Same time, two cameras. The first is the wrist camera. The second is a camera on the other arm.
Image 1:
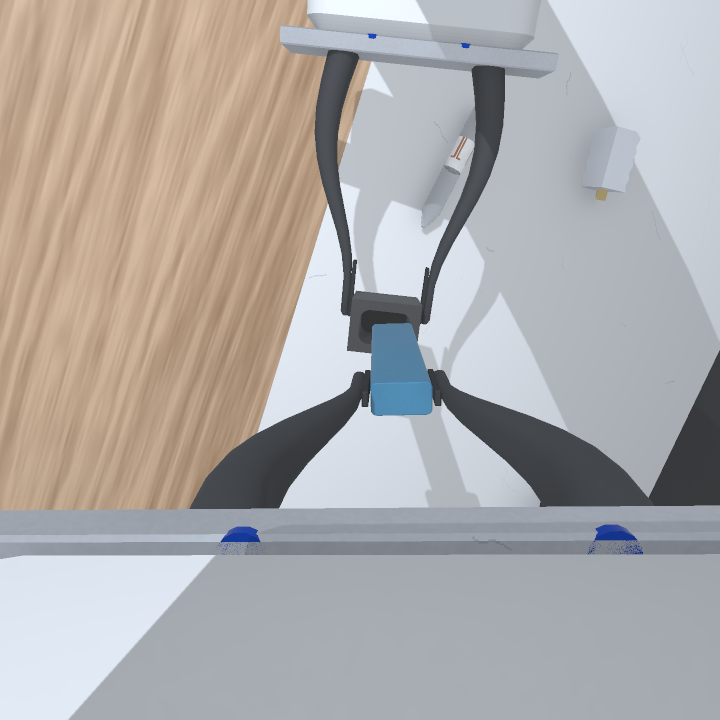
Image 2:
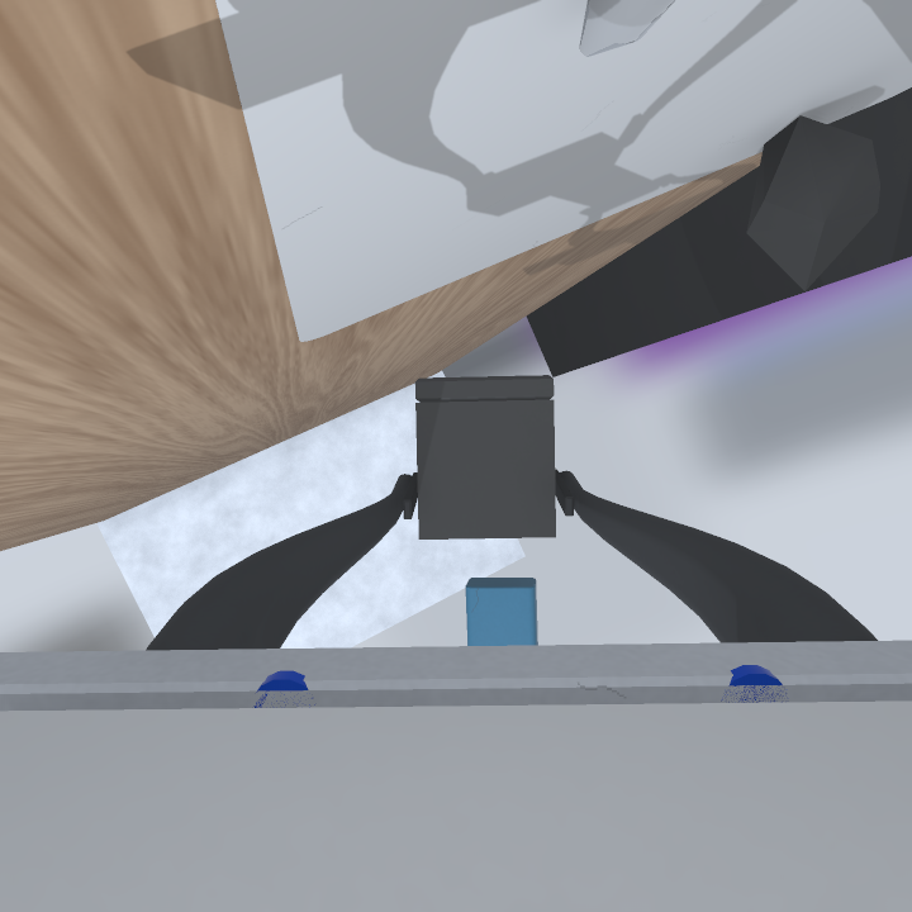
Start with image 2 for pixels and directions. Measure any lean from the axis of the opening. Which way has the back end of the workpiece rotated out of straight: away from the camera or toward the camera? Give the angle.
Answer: Away from the camera, 2°

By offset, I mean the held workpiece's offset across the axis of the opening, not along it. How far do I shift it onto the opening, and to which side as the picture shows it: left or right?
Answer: 3 mm to the left

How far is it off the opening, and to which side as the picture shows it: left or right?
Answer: 3 mm to the right

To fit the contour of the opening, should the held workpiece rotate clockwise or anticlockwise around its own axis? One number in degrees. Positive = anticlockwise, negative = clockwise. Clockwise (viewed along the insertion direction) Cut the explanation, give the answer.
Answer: -8

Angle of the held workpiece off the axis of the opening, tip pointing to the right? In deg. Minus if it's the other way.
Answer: -1
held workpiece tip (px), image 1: [392, 334]
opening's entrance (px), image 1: [384, 328]
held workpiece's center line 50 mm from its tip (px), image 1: [396, 367]
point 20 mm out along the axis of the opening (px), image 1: [384, 336]
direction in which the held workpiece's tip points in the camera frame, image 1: [0.03, -0.26, 0.97]
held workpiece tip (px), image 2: [501, 582]
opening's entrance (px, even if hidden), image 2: [486, 530]
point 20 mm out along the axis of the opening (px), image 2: [487, 613]
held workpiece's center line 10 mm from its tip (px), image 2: [502, 622]
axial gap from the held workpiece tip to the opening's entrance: 12 mm
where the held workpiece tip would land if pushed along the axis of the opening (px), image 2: [500, 530]
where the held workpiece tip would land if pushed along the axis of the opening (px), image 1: [391, 329]
